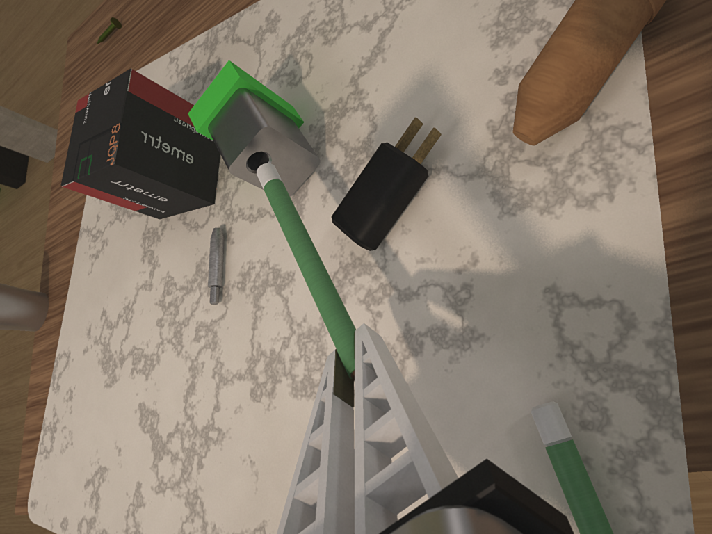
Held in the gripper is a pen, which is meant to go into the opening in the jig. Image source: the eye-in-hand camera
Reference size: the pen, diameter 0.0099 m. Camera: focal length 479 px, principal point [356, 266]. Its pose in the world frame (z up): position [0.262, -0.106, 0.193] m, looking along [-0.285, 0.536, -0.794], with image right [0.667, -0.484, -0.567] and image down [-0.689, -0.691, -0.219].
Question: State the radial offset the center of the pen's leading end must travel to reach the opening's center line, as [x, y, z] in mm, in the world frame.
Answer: [-2.5, 0.1, -2.8]

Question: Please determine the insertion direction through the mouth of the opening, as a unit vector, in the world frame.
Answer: [0.04, 1.00, 0.00]

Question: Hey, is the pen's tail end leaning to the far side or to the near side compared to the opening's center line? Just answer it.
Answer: Near side

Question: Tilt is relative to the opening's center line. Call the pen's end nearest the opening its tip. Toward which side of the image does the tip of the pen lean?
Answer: Right

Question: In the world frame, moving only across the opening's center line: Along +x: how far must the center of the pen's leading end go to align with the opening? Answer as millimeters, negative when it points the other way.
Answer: -2.5

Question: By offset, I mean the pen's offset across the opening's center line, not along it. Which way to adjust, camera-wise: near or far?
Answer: Far.
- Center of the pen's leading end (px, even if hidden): [265, 170]
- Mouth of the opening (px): [258, 162]
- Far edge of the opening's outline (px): [263, 170]
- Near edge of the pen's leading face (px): [262, 164]
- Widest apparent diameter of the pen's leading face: 16 px
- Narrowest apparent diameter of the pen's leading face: 12 px
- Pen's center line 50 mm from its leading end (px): [298, 238]
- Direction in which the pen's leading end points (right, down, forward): [-0.40, -0.72, 0.57]
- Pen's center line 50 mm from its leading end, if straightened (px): [305, 239]
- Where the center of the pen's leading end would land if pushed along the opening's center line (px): [258, 156]
